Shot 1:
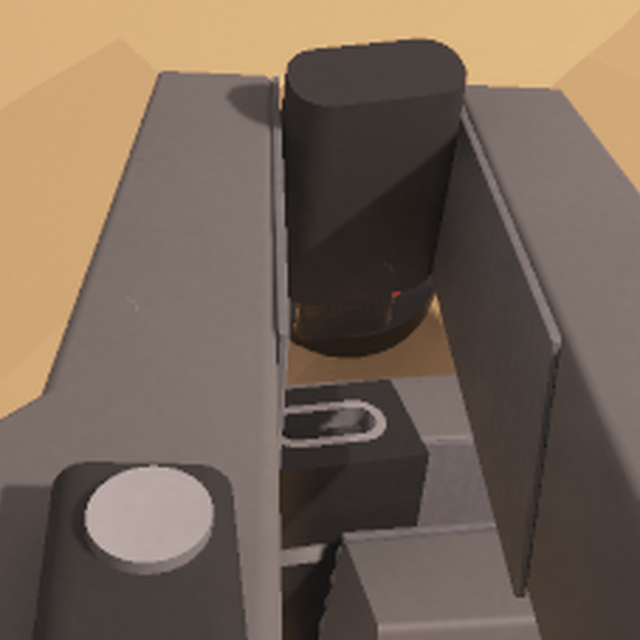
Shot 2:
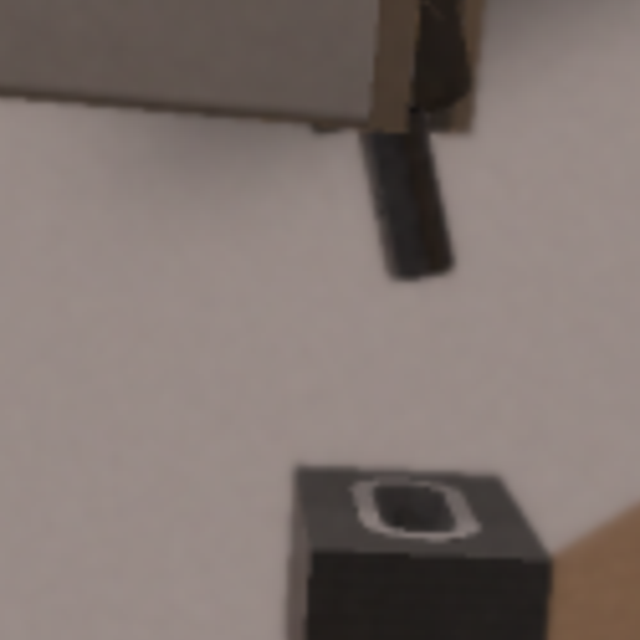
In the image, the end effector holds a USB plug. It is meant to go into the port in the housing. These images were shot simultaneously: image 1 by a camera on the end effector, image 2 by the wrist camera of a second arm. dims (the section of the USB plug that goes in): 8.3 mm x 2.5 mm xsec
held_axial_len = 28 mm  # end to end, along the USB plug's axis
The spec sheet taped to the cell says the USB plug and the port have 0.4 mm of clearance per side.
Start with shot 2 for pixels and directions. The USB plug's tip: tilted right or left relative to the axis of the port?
right

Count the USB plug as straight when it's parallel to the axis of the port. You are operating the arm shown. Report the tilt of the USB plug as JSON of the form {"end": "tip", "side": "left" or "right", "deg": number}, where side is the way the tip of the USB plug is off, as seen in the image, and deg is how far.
{"end": "tip", "side": "right", "deg": 15.5}

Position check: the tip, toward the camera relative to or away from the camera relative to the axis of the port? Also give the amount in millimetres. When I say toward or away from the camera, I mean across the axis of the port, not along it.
0.0 mm

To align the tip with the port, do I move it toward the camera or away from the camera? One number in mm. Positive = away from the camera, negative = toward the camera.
0.0

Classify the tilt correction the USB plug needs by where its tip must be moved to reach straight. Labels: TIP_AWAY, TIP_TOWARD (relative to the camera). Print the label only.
TIP_AWAY

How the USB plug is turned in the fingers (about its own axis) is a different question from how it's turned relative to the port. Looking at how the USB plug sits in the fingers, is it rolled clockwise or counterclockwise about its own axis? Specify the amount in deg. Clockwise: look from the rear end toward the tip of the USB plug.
13.5 deg counterclockwise
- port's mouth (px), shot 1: [326, 423]
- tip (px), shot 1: [342, 325]
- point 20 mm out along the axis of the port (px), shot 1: [355, 219]
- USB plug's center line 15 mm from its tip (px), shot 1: [360, 197]
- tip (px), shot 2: [421, 276]
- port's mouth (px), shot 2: [413, 508]
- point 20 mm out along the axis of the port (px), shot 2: [446, 44]
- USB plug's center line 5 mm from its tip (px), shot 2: [398, 161]
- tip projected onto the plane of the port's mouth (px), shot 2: [405, 508]
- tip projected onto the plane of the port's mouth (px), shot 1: [327, 426]
